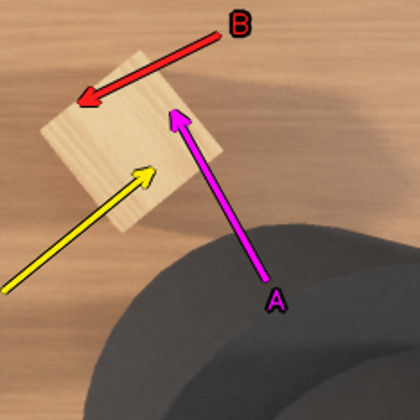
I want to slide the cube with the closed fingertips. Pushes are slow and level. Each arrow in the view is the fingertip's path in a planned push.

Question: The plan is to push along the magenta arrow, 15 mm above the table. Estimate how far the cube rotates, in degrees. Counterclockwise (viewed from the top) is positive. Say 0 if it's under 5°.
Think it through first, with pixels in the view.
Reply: The push goes from (265, 279) to (174, 113).
In the view, it goes mostly up.
The center of mass is at (124, 141).
The push's line passes right of the center of mass.
Pushing up, right of the center of mass, turns it counterclockwise.
Answer: 33
